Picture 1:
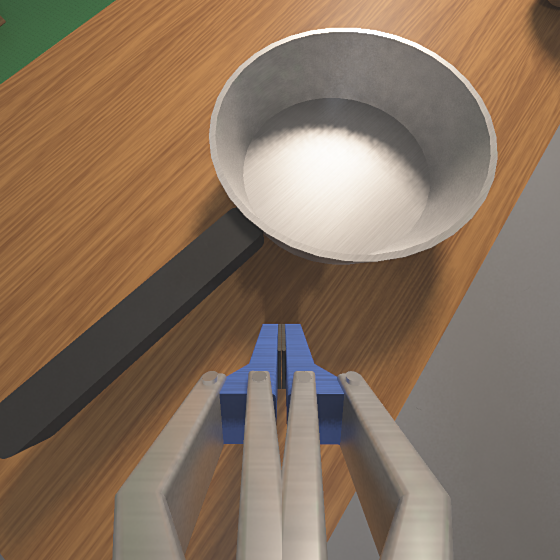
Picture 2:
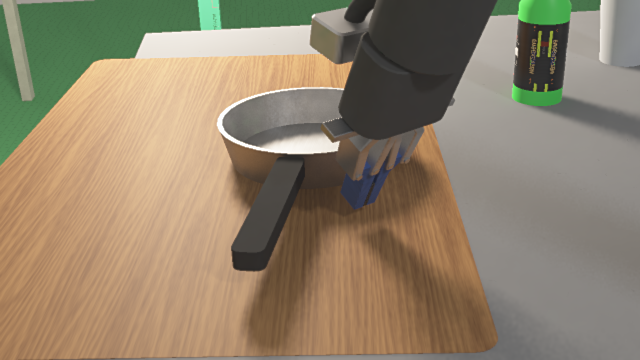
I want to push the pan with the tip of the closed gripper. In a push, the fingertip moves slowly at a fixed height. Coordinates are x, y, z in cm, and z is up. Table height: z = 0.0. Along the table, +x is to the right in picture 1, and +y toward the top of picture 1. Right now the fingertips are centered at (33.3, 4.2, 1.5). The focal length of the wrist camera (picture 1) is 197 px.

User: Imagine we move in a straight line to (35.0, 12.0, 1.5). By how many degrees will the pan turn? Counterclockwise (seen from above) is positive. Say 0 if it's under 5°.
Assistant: 0

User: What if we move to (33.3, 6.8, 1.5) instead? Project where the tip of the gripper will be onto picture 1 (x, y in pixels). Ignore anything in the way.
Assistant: (281, 291)

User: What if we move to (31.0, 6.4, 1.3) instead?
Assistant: (242, 297)
